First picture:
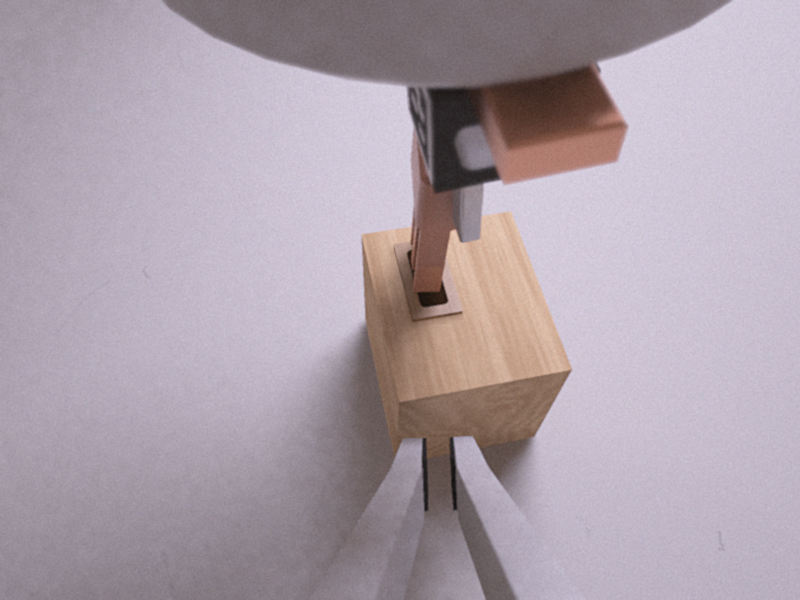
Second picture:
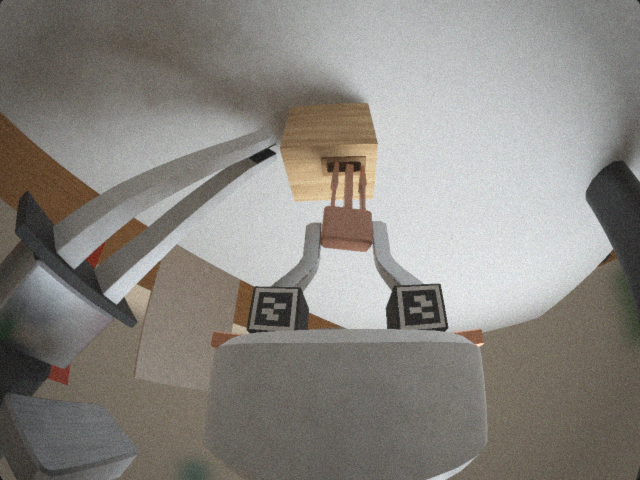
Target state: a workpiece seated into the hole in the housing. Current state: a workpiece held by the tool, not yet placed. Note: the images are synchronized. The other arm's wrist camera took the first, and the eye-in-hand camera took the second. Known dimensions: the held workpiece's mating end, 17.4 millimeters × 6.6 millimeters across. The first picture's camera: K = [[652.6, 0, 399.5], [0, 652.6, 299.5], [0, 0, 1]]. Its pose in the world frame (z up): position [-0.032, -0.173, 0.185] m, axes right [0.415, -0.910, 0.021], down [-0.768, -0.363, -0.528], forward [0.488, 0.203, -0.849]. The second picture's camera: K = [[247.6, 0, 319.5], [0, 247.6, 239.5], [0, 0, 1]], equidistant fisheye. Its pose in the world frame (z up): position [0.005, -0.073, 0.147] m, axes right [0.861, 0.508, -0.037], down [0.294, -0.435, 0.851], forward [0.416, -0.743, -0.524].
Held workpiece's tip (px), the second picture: (349, 168)
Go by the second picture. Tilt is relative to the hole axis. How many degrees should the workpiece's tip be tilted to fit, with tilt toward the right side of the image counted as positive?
-4°
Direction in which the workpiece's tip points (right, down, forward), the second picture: [0.10, -0.85, 0.51]
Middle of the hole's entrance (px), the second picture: (343, 167)
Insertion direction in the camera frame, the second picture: [0.04, -0.85, 0.52]
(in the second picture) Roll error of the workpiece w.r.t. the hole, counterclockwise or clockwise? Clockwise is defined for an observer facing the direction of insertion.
Clockwise
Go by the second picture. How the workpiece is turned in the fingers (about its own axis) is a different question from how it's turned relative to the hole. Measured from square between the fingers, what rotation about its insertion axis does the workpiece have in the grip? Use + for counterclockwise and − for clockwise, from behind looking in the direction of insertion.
-9°
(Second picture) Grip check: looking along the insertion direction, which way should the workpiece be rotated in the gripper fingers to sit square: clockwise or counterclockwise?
Counterclockwise
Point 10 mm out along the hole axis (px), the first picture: (429, 253)
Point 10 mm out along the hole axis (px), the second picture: (344, 180)
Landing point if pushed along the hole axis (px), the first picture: (424, 267)
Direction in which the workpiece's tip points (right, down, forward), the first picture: [-0.04, 0.48, 0.88]
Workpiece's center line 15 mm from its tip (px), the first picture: (429, 231)
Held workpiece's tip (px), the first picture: (424, 264)
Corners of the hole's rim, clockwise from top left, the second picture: (326, 162), (360, 161), (360, 171), (327, 172)
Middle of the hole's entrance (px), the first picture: (427, 276)
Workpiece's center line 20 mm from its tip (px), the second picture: (348, 196)
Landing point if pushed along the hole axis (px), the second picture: (349, 166)
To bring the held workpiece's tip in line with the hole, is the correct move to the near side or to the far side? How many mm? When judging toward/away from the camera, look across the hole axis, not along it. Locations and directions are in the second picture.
0.0 mm
